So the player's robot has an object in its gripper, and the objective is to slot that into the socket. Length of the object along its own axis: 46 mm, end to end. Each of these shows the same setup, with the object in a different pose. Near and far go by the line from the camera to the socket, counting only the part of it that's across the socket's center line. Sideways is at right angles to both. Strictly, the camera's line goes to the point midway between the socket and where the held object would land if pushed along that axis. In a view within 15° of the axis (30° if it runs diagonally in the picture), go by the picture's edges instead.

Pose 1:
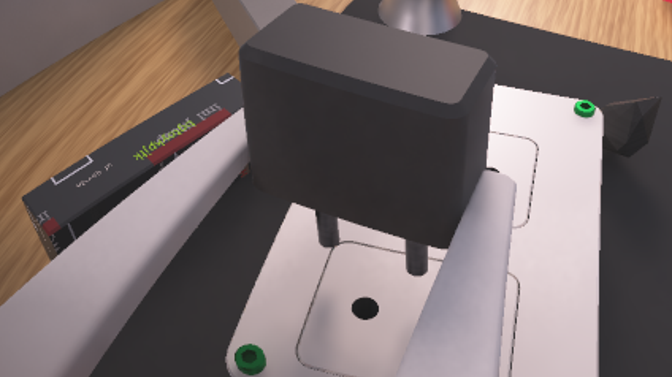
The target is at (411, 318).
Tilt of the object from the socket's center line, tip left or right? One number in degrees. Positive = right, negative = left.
-1

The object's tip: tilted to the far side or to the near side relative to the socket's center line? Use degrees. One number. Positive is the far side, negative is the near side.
-5

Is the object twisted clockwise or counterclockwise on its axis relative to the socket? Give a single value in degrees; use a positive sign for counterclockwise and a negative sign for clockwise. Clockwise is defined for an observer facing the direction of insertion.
-7

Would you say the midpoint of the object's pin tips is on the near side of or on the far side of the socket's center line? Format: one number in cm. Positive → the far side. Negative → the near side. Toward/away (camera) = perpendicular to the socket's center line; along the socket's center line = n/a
1.02

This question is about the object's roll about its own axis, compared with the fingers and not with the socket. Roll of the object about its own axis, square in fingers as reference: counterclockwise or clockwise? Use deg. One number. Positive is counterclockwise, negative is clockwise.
0

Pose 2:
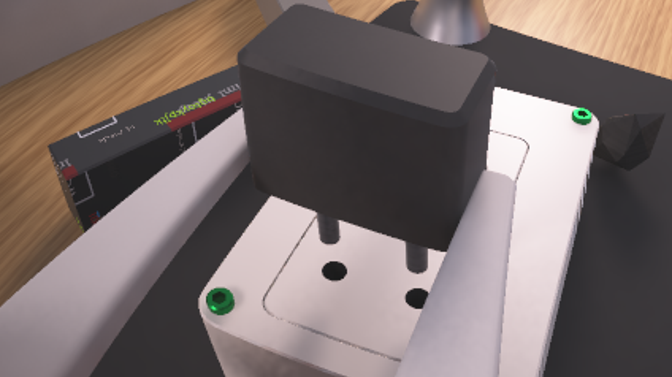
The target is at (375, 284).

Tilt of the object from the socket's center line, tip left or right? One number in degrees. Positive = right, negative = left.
0

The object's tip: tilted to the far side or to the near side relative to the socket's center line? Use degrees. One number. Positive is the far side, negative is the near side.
0

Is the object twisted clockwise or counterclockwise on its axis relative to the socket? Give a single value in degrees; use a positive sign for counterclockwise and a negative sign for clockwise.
0

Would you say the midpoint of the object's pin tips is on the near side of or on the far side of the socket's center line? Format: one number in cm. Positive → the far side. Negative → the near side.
0.00

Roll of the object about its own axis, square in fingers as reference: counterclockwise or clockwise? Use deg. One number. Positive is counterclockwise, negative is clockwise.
0

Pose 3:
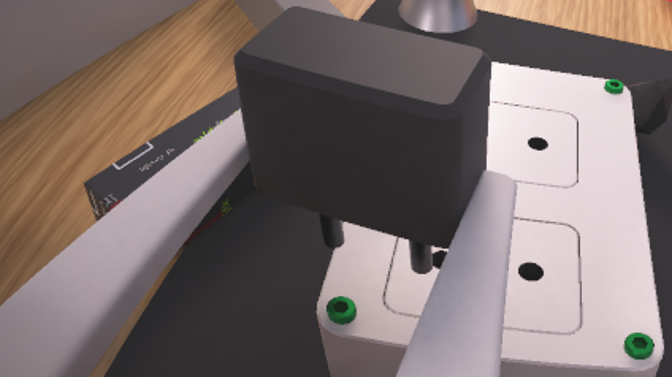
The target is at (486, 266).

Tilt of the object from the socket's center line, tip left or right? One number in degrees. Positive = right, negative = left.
2

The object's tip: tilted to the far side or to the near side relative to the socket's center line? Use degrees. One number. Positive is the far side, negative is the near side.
-1

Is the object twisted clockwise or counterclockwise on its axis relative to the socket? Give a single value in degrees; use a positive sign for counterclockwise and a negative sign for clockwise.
-10

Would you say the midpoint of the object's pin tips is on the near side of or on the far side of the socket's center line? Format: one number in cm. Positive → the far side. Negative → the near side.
-0.57

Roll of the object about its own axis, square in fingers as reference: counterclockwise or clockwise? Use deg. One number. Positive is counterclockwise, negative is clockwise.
0

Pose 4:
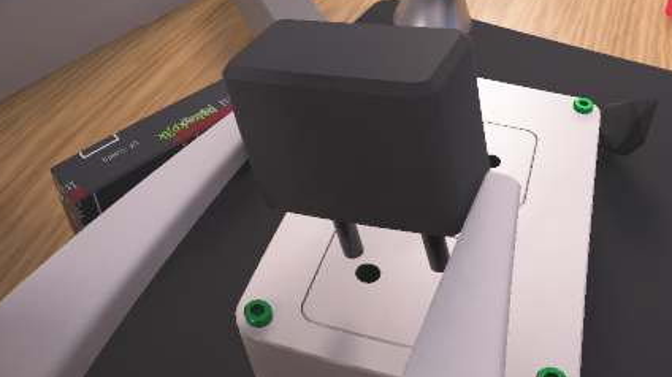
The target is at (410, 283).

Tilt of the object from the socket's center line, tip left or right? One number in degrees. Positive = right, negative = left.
11

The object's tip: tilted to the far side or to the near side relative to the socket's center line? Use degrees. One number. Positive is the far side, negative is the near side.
-5

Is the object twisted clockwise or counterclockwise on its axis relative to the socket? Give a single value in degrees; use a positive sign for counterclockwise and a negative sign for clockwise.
-5

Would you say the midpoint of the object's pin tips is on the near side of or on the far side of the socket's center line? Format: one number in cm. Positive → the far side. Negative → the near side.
-0.33

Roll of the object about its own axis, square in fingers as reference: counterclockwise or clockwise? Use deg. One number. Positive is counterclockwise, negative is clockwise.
0

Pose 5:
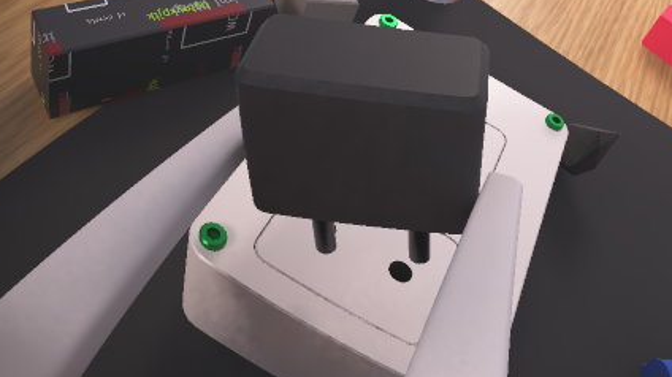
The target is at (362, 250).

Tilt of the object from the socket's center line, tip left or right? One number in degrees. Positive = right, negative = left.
20

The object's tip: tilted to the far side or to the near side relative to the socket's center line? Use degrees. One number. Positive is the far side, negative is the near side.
-1

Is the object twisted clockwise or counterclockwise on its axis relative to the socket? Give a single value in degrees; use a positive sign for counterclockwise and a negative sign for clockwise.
15

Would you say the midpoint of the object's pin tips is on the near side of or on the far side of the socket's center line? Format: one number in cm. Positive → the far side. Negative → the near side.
-0.83

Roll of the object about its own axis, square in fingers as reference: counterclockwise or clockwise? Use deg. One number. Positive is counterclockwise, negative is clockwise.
16

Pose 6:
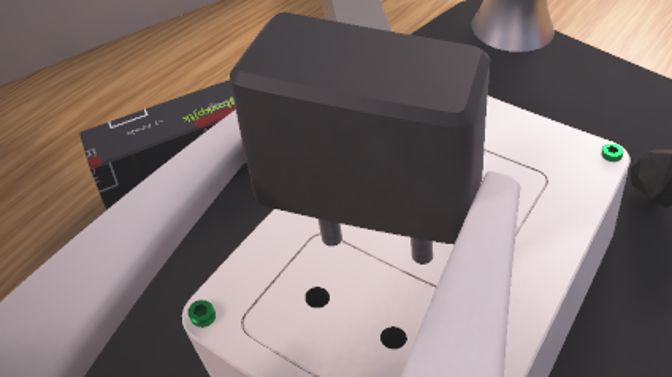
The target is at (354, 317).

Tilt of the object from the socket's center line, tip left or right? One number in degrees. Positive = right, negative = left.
0

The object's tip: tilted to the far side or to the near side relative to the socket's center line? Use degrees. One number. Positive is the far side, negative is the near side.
0

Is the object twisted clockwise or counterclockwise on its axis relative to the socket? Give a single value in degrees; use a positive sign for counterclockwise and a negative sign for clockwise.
18

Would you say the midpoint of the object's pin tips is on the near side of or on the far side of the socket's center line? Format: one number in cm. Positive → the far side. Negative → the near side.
0.65

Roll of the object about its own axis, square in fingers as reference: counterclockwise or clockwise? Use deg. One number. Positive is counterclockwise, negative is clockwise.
8

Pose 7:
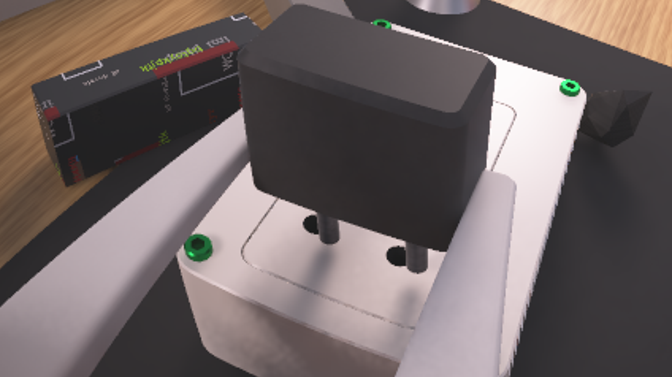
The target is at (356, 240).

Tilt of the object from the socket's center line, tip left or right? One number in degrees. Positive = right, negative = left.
3

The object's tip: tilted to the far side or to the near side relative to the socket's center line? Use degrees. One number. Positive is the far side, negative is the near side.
-1

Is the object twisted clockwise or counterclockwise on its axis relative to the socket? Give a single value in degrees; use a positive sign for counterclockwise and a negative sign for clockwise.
0

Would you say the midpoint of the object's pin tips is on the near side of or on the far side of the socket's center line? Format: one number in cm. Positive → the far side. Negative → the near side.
-0.50

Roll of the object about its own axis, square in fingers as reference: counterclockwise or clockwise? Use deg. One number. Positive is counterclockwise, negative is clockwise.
0

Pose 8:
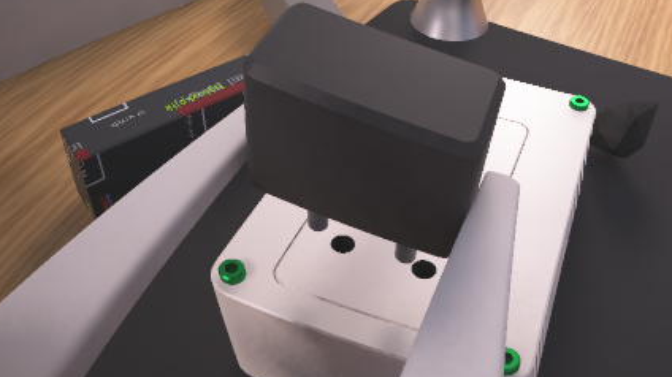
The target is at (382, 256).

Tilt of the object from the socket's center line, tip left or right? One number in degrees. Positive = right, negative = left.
-5

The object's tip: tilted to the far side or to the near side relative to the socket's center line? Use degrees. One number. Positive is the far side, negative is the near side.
9

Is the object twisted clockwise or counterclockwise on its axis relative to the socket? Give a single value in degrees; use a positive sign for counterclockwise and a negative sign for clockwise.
3

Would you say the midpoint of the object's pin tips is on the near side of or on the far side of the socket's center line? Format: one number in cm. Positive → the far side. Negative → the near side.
-0.43

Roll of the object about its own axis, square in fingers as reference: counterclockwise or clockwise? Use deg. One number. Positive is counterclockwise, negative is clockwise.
3
